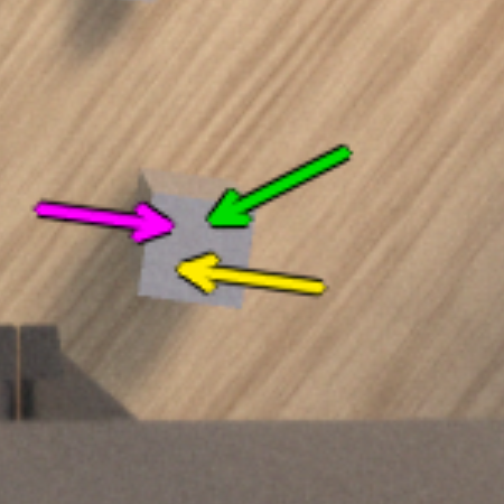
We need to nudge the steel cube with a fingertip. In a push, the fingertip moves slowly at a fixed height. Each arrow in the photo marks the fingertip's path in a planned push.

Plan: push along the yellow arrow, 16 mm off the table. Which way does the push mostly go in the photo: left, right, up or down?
left

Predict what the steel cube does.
It slides, and turns clockwise by about 45° (seen from above).
